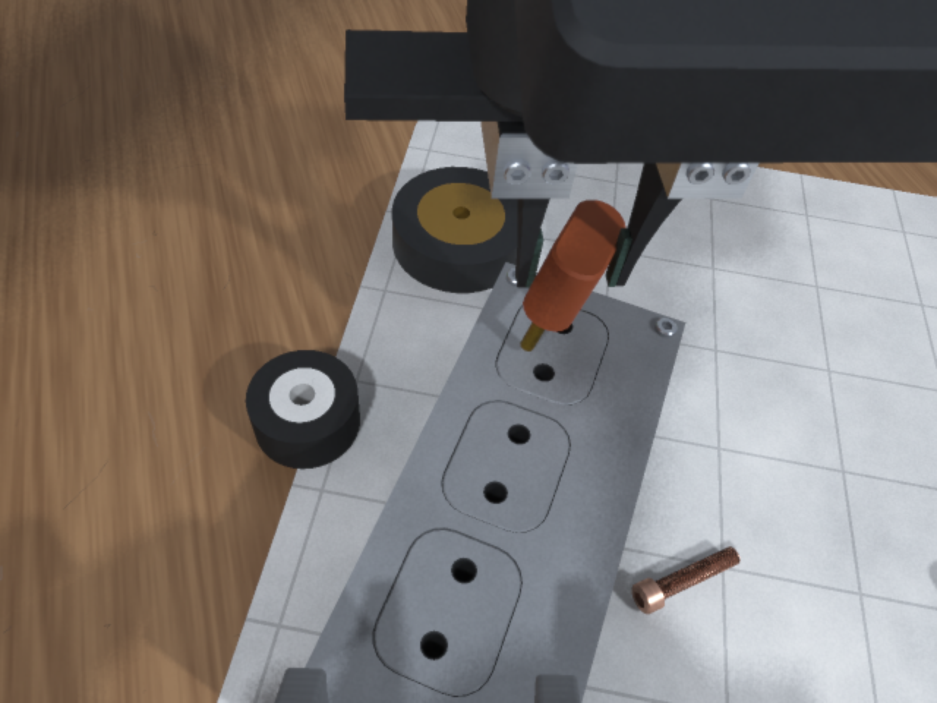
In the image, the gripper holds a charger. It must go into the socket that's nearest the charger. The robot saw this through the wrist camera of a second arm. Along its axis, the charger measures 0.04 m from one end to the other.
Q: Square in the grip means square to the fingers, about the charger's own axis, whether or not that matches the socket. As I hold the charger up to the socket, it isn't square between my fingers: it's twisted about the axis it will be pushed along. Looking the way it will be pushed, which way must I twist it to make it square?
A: Counterclockwise

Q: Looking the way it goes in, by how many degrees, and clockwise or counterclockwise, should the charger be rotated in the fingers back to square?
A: It should be rotated 30° counterclockwise back to square.

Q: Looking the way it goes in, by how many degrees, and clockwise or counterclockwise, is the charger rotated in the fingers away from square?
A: It's rotated 30° clockwise away from square.

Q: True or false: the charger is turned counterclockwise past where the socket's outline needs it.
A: False

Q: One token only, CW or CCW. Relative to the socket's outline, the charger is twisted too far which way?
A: CW

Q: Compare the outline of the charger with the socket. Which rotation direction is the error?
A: Clockwise

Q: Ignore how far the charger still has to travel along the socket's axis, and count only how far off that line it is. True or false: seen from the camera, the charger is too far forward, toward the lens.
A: False

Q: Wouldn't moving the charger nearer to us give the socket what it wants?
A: Yes

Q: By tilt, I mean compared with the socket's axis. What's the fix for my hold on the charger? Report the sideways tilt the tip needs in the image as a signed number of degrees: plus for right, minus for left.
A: 12°

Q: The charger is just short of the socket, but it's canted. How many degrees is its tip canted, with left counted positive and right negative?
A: +12°

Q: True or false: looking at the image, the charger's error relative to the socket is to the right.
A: False

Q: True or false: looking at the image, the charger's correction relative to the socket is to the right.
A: True

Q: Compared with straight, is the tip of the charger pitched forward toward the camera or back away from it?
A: The tip is pitched forward toward the camera.

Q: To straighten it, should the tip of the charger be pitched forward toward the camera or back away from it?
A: The tip should be pitched back away from the camera.

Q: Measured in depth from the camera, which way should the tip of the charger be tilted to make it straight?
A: Away from the camera
